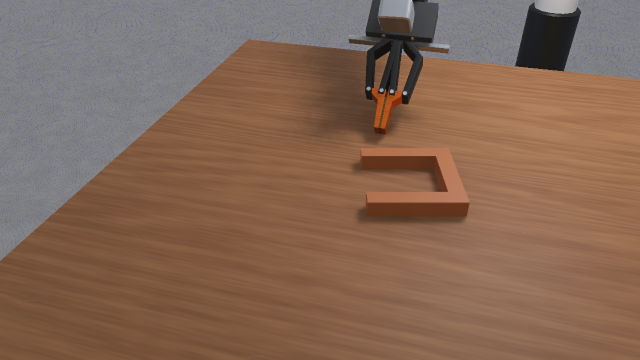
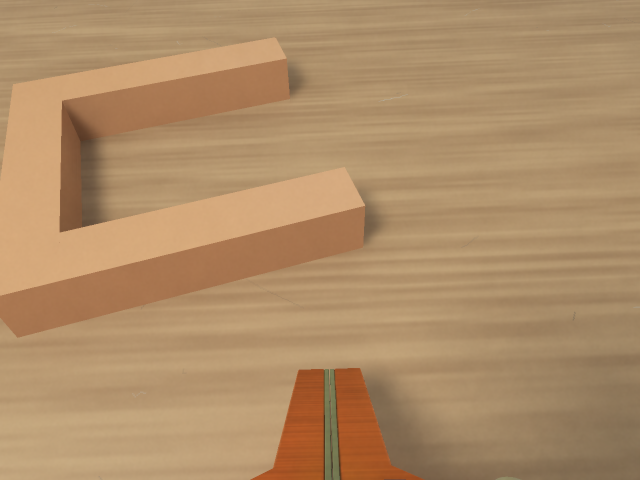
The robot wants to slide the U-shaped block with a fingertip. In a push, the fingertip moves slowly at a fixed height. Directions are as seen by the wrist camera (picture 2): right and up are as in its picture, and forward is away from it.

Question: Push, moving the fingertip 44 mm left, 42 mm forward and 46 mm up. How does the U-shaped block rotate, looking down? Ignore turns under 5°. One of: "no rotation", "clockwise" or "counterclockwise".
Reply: no rotation

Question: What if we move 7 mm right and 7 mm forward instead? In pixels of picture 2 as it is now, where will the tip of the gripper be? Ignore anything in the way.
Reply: (364, 401)

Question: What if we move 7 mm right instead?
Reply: (363, 411)
